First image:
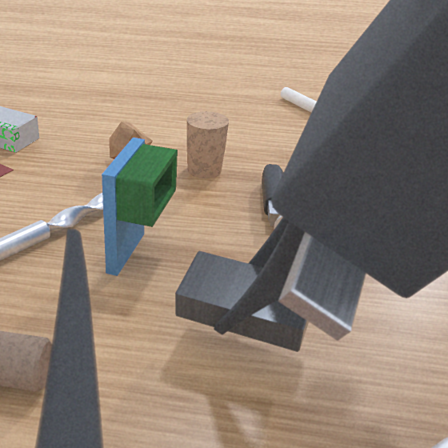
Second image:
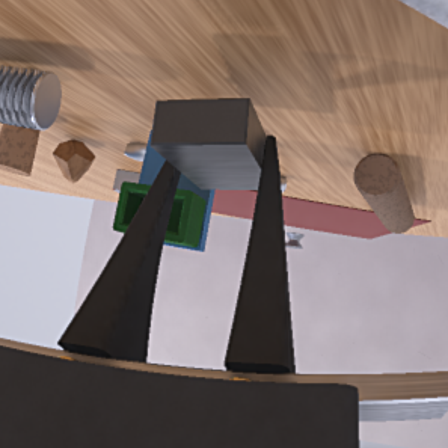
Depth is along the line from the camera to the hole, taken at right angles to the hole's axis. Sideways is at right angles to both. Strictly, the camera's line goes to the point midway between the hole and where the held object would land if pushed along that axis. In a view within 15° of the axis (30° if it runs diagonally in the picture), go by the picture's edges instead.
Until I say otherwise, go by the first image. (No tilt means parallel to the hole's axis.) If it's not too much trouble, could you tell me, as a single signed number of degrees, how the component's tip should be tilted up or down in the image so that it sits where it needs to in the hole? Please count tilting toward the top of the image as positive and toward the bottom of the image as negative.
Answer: -3°
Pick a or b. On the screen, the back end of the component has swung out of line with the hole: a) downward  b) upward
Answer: a
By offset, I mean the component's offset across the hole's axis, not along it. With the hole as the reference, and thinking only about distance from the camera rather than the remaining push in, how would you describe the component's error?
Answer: Closer to the camera than the target
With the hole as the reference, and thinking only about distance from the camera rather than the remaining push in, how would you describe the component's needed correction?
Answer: Further from the camera
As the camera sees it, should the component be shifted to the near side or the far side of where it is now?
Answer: the far side
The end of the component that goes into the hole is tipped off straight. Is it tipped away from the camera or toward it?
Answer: away
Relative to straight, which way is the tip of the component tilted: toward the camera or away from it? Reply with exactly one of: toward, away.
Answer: away
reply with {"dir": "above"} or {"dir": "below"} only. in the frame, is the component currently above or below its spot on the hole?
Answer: {"dir": "below"}
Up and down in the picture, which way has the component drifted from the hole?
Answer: Down
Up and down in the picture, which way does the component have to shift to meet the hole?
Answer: Up
